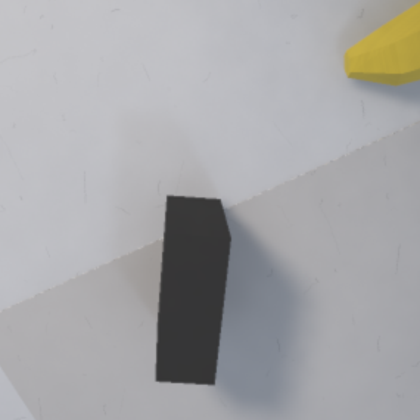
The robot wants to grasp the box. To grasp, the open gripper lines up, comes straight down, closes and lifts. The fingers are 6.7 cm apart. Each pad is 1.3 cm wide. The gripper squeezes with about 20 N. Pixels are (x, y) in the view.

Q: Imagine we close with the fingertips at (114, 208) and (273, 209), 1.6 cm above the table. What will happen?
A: It's held firmly, and lifts cleanly.
